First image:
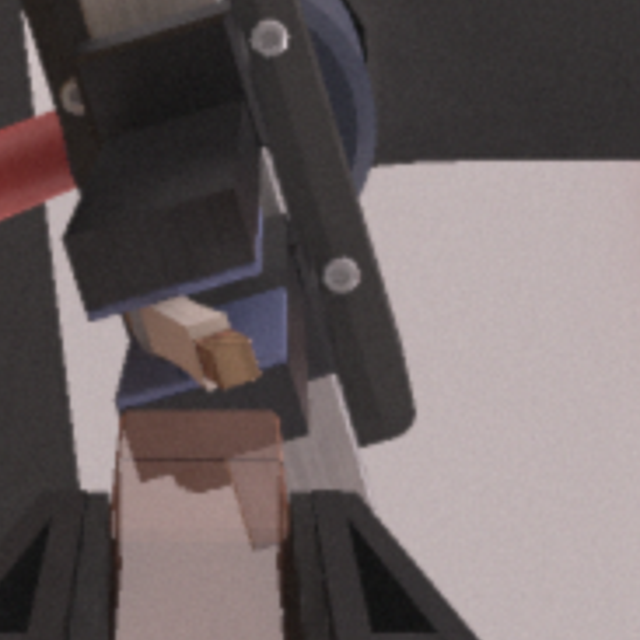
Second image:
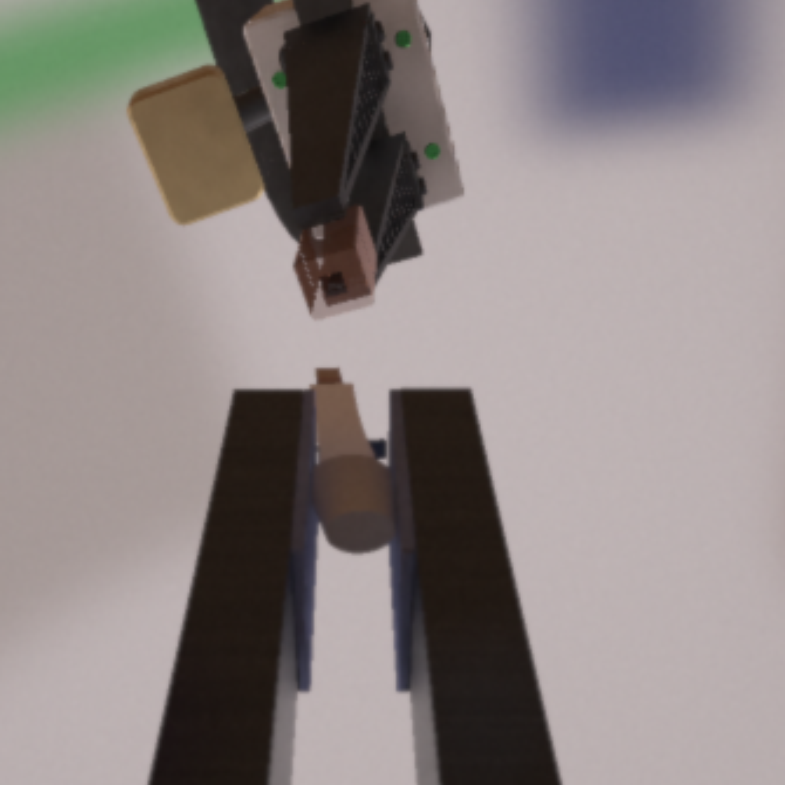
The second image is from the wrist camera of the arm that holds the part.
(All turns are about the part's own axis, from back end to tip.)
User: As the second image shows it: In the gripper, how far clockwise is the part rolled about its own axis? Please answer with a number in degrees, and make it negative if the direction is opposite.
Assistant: -1
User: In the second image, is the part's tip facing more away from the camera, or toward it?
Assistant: away
